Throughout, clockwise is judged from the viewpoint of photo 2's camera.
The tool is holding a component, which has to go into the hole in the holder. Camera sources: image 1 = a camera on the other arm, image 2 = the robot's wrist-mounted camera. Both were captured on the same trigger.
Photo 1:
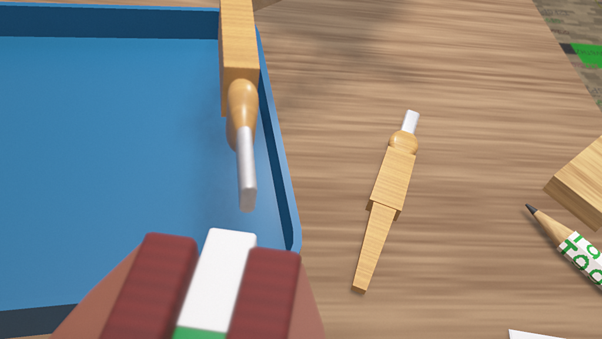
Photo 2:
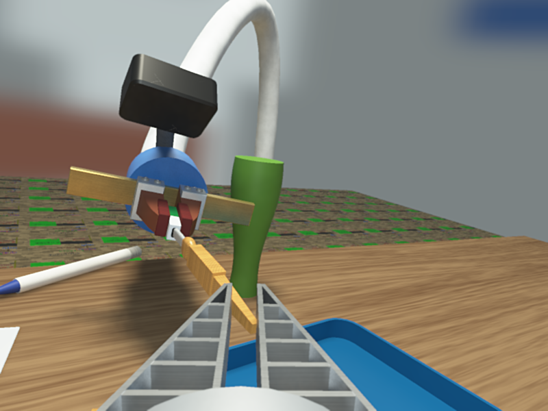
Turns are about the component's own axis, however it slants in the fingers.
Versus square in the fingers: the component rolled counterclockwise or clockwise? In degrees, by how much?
9° clockwise
